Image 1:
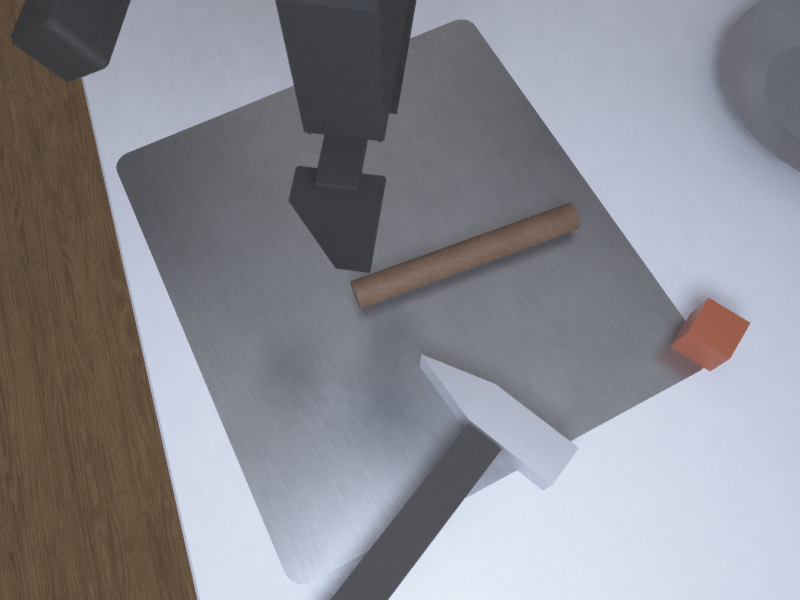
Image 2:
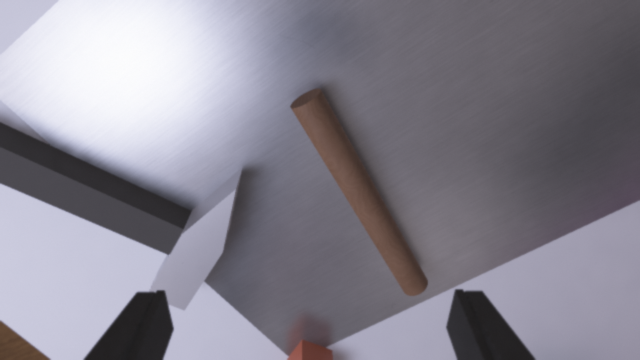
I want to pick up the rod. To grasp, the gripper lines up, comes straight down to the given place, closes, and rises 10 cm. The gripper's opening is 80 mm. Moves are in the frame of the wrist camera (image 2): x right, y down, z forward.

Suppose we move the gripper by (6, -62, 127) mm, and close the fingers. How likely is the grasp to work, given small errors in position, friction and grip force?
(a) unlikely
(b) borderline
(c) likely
b
